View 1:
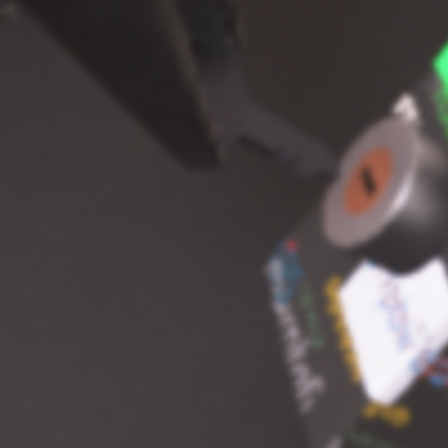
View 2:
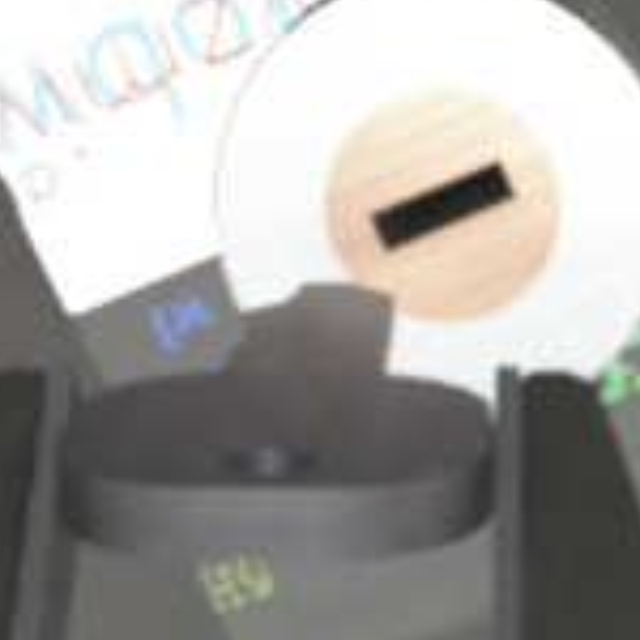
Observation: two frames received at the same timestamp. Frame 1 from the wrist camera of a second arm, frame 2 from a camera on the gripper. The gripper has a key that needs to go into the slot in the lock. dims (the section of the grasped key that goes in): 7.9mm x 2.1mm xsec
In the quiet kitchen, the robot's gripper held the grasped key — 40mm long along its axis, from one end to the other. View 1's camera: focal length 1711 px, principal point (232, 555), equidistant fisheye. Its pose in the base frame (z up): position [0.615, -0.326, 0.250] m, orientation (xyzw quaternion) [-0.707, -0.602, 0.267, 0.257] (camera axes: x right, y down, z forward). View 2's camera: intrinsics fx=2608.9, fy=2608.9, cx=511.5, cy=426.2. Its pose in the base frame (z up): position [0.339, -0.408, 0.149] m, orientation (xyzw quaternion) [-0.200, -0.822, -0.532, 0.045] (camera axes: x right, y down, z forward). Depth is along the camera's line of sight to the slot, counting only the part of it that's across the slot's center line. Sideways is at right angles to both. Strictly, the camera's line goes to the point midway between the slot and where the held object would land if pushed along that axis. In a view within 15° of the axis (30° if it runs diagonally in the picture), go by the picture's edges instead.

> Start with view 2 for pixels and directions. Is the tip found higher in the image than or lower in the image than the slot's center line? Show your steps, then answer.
Tip at (323, 299), slot at (442, 206)
Gap along the axis ≈ 9.5 mm
Pushed straight in, it lands at (341, 263)
Its miss has a component of 58.3 px down in the image
Scale that way ≈ 16.98 px/mm
Offset = 58.3 / 16.98 = 3.4 mm
=> lower

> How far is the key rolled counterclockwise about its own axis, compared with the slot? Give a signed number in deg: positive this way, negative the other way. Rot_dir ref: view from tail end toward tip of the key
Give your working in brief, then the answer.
Across its tip, its midline runs from (301, 299) to (345, 299)
Matched to the slot, that would run from (303, 307) to (343, 290)
So it's rolled about 24° clockwise
=> -24

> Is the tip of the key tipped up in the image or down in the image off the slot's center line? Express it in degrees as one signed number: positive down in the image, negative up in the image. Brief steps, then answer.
Tip at (323, 299)
30 mm back along its center line: (281, 456)
If it were straight, that would be at (250, 451)
The difference has a component of 5.6 px down in the image
At about 22.07 px/mm, that's 5.6 / 22.07 = 0.3 mm
Its tail end leans asin(0.3 / 30) = 1° that way, so its tip points up in the image
=> -1

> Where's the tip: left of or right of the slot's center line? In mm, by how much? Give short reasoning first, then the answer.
Tip at (323, 299), slot at (442, 206)
Gap along the axis ≈ 9.5 mm
Pushed straight in, it lands at (341, 263)
Its miss has a component of 102.3 px left
Scale that way ≈ 17.23 px/mm
Offset = 102.3 / 17.23 = 5.9 mm
=> left, 5.9 mm

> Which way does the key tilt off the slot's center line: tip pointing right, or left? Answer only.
left
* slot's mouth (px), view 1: (368, 181)
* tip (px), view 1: (336, 176)
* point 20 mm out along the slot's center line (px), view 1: (280, 133)
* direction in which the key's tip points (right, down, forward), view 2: [-0.01, -0.28, 0.96]
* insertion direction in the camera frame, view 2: [0.04, -0.27, 0.96]
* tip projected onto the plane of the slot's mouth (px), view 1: (378, 199)

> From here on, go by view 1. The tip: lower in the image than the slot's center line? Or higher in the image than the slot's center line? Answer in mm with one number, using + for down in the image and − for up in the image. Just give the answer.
+2.0
